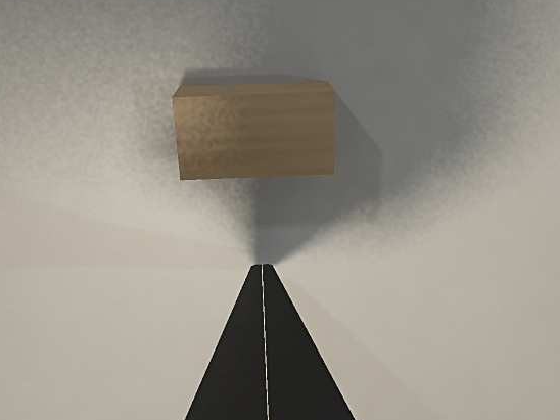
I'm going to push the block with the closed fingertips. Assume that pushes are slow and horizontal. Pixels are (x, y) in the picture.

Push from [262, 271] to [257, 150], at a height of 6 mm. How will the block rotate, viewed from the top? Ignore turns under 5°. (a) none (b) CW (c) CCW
a
